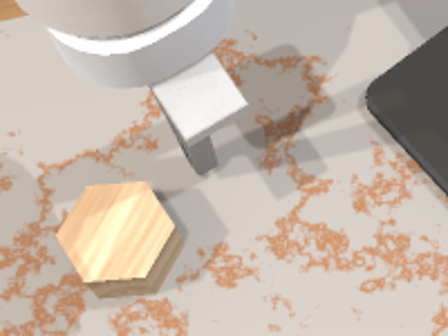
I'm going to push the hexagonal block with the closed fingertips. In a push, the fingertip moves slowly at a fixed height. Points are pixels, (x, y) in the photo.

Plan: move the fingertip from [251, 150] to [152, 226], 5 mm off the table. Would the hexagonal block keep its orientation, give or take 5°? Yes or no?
Yes

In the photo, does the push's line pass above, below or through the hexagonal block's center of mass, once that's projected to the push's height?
Through it

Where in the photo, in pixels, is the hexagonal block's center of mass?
[121, 240]

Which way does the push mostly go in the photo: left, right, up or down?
left
